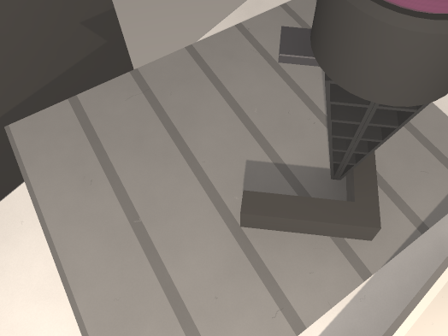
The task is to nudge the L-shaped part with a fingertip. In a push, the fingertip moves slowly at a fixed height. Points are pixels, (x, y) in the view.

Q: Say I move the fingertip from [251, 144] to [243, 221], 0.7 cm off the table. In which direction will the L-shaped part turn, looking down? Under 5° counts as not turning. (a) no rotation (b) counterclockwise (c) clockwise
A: b
